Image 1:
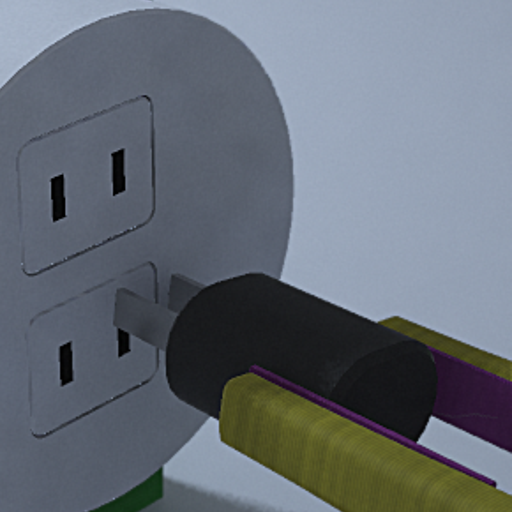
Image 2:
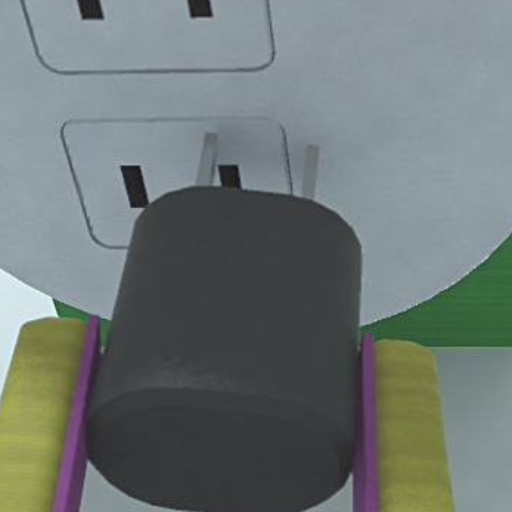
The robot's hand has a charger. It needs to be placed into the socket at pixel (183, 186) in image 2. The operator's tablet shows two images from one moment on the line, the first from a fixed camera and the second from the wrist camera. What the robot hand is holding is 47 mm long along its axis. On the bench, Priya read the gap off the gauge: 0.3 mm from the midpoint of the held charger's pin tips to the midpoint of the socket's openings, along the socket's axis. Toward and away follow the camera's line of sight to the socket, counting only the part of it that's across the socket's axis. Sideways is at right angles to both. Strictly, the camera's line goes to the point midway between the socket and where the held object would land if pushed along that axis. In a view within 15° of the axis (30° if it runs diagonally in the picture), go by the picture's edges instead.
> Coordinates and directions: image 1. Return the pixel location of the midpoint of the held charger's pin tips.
(144, 297)
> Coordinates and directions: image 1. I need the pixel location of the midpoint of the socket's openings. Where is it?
(95, 349)
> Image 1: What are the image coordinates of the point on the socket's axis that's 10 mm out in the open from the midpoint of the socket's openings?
(138, 374)
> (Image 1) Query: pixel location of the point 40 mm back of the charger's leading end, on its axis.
(343, 394)
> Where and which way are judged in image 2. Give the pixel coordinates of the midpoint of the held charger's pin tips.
(261, 156)
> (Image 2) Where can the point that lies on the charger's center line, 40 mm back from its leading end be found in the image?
(225, 406)
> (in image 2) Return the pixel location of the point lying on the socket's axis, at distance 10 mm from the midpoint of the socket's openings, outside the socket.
(171, 240)
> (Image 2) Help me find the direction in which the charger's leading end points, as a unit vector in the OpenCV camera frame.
[0.03, -0.70, 0.71]
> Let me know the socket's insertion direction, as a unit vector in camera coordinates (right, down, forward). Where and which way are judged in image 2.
[0.05, -0.71, 0.71]
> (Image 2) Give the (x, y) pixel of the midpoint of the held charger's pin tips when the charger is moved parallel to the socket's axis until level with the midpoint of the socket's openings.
(261, 154)
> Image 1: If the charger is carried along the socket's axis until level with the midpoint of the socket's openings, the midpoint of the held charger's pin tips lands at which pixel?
(142, 297)
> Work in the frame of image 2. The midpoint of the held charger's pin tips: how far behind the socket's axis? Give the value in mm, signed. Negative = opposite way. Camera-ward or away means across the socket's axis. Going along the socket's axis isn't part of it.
-8.1
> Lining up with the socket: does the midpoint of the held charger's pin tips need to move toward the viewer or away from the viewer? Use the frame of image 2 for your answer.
Away
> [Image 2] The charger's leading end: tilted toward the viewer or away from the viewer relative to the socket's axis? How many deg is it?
Away, 1°
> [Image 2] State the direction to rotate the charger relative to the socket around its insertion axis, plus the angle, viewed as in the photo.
counterclockwise, 10°
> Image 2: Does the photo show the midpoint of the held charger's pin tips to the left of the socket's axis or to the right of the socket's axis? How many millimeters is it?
Right, 9.0 mm
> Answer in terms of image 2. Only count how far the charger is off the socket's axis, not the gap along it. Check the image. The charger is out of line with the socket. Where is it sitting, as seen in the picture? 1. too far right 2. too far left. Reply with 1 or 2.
1
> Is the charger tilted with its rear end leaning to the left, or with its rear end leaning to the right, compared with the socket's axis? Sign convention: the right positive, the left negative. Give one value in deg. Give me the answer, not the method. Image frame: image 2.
1
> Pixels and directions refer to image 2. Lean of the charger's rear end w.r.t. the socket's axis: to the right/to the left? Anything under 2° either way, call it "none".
none
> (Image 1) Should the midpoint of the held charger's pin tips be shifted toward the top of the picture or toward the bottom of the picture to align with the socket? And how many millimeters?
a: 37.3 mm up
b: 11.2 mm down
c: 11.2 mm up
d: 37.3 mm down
b
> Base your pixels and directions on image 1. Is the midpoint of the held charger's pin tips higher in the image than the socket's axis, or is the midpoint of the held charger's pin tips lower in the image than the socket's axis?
Higher
